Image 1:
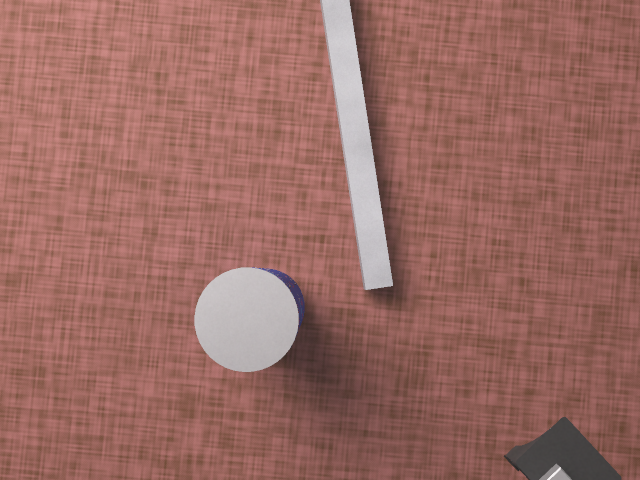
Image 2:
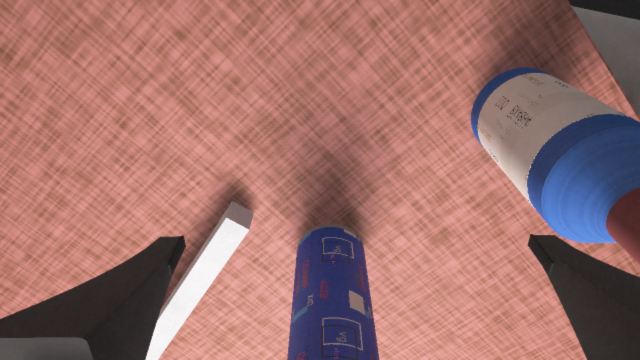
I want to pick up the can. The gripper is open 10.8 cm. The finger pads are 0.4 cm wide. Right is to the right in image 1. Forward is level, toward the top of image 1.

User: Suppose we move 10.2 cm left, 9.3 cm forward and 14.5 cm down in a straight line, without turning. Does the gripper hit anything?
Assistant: Yes.
